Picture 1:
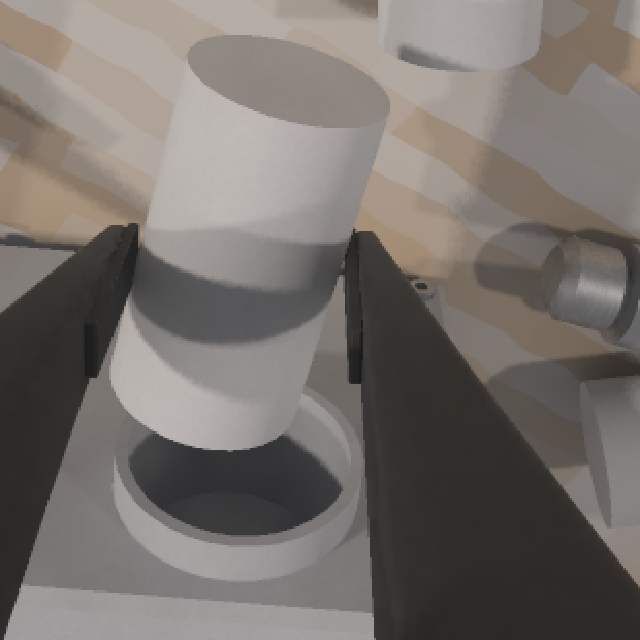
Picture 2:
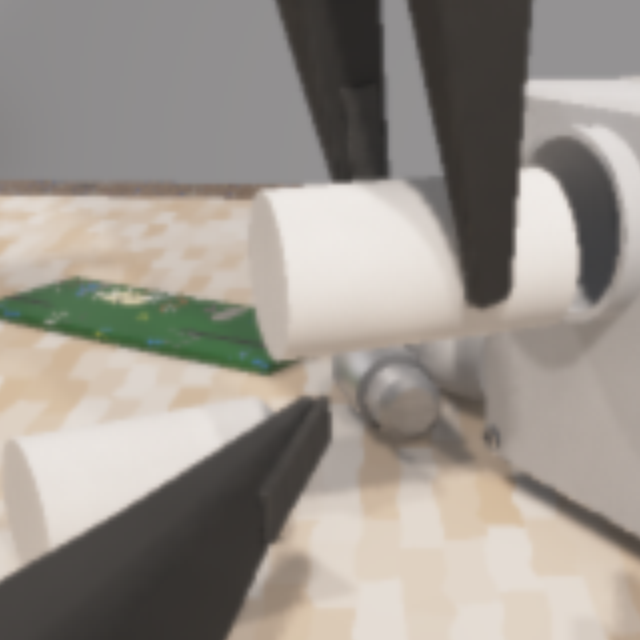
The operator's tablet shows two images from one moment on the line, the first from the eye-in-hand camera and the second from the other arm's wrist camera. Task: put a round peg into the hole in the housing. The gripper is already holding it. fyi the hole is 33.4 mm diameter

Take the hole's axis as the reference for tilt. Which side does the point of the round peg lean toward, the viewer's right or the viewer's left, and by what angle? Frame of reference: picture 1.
The viewer's left, 8.8°

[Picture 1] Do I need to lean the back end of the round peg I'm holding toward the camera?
Yes.

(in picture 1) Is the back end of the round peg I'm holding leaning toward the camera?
No.

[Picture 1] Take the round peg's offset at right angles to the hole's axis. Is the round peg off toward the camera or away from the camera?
away from the camera

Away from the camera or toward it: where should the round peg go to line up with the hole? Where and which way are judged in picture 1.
Toward it

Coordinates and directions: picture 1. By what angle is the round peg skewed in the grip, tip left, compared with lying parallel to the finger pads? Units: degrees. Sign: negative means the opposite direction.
+13.7
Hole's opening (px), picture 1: (240, 449)
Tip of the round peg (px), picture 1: (204, 383)
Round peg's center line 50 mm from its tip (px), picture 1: (289, 80)
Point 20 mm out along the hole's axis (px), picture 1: (251, 338)
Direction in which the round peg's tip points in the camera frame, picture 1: [-0.26, 0.91, 0.32]
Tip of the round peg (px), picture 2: (541, 246)
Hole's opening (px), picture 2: (565, 224)
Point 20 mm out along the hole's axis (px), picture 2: (474, 233)
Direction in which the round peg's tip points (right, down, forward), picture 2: [0.88, -0.08, 0.47]
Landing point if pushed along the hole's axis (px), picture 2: (584, 242)
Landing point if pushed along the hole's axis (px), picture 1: (200, 435)

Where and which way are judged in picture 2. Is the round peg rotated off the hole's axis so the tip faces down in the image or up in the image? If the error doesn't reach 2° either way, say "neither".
neither
